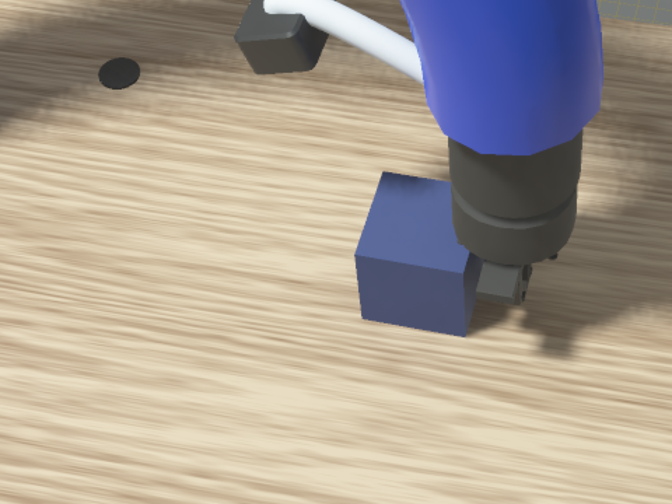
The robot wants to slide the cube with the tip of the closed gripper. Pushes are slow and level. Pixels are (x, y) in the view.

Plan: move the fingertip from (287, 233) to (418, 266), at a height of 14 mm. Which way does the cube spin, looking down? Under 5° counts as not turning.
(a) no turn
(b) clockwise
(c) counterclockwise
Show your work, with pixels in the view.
In the view, it goes mostly right.
The center of mass is at (424, 254). Projected to the push's height, it's at (425, 269).
The push's line passes through the center of mass.
Pushing right, through the center of mass, slides it with almost no turn.
Answer: a
